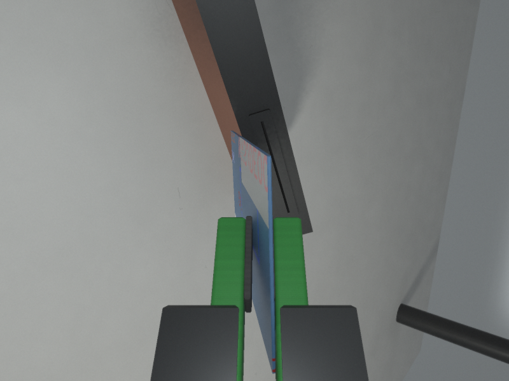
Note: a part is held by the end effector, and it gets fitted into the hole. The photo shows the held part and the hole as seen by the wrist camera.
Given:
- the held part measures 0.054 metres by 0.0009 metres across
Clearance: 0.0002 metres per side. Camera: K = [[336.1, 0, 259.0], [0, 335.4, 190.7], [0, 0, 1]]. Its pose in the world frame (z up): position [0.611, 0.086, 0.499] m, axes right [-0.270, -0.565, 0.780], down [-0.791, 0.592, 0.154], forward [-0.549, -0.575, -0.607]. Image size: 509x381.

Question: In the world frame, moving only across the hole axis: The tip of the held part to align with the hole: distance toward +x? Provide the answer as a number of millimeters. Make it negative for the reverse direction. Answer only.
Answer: -2.7
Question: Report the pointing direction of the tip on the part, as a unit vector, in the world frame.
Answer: [-0.29, -0.59, -0.75]
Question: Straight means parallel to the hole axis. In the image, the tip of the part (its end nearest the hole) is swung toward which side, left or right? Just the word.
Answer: left
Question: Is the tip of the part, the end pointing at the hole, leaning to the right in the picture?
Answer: No
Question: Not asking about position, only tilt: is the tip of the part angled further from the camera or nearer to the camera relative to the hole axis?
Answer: Further
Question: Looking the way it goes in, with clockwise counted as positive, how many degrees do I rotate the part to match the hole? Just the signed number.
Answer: -16.5
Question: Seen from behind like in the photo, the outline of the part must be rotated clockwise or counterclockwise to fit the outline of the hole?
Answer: counterclockwise
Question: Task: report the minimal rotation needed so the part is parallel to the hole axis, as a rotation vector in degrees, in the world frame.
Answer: [-10, -11, 13]
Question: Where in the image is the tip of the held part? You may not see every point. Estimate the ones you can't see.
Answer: [234, 188]
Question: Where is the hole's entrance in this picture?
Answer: [276, 171]
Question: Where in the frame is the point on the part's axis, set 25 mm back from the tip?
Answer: [240, 202]
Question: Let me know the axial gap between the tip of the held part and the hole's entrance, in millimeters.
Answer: 9.0 mm
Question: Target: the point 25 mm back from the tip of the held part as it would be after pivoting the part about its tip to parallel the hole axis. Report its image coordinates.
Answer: [236, 221]
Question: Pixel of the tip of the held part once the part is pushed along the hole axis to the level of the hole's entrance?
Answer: [234, 178]
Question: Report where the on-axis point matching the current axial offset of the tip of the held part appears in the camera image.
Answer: [279, 180]
